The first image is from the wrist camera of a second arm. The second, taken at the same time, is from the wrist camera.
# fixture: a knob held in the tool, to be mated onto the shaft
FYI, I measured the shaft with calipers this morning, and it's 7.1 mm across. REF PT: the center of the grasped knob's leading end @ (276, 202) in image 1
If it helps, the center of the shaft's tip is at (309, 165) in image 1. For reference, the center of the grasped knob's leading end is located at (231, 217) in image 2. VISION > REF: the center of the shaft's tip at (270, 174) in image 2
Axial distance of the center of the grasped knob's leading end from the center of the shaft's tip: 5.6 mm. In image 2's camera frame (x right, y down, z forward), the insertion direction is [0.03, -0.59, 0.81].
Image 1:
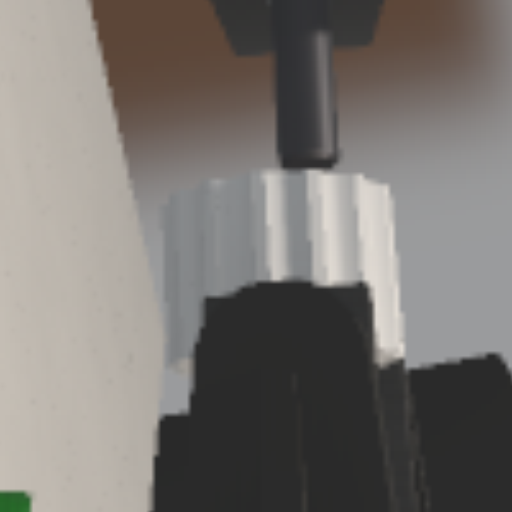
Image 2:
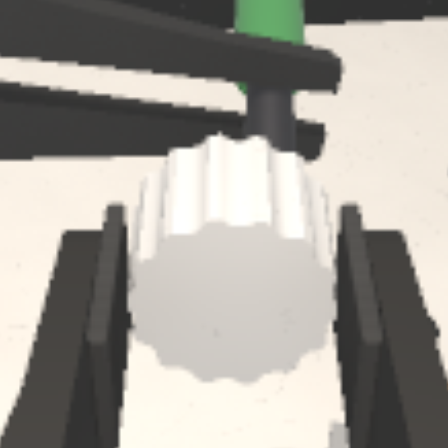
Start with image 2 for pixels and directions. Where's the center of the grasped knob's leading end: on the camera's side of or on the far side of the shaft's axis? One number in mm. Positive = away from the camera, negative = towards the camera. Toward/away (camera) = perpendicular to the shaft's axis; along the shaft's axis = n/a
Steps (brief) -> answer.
Image 2: leading end at (231, 217), shaft at (270, 174)
Image 1: leading end at (276, 202), shaft at (309, 165)
Let g be the gap along the axis, d the offset away from image 2's camera, and s the offset to the right in image 2
s ≈ -5.1 mm
In image 2 it looks 5.5 mm out along the axis: 0.56 g + 0.83 d + 0.03 s = 5.5
In image 1 it looks 3.9 mm out along the axis: 0.95 g + 0.05 d + 0.31 s = 3.9
Solving: g = 5.6 mm, d = 3.0 mm
=> 3.0

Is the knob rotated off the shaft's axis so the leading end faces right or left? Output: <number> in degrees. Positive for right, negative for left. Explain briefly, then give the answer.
Leading end at (231, 217)
10 mm back along its center line: (232, 265)
If it were straight, that would be at (229, 265)
The difference has a component of 2.7 px right
At about 8.18 px/mm, that's 2.7 / 8.18 = 0.3 mm
Its tail end leans asin(0.3 / 10) = 2° that way, so its leading end points left
=> -2

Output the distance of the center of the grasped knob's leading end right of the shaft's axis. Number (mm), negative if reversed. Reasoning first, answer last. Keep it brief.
Leading end at (231, 217), shaft at (270, 174)
Gap along the axis ≈ 5.6 mm
Pushed straight on, it lands at (232, 192)
Its miss has a component of 38.1 px left
Scale that way ≈ 7.49 px/mm
Offset = 38.1 / 7.49 = 5.1 mm
=> -5.1
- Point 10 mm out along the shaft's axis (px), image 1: (314, 249)
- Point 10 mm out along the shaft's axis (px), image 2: (271, 218)
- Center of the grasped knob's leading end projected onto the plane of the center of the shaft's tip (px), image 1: (274, 154)

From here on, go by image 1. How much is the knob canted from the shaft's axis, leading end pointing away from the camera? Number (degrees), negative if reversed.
-2
